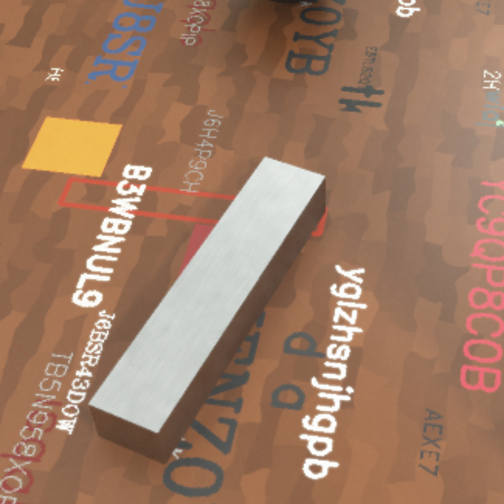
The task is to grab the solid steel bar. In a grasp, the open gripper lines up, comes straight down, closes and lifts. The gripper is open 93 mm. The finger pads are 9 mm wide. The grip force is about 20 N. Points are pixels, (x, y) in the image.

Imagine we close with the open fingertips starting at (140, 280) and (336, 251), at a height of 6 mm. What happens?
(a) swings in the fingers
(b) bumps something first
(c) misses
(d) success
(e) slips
a
